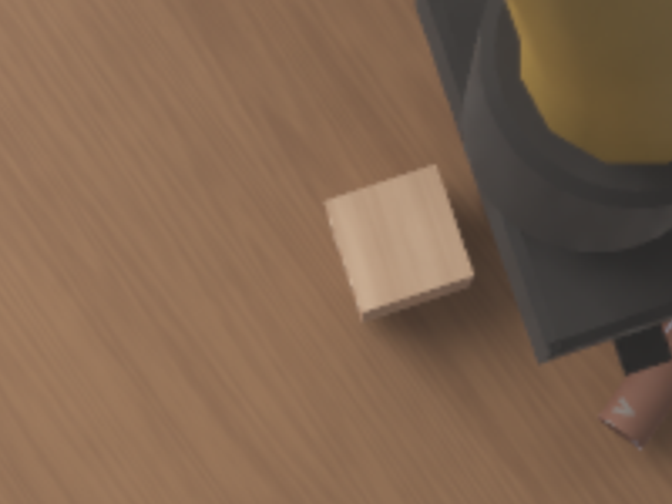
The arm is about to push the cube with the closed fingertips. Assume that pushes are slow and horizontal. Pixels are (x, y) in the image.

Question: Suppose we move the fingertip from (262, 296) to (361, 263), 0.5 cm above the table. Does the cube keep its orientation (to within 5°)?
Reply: Yes

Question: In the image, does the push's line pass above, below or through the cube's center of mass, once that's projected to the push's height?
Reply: Through it

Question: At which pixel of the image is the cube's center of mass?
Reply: (398, 245)

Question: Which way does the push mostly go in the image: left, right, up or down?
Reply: right
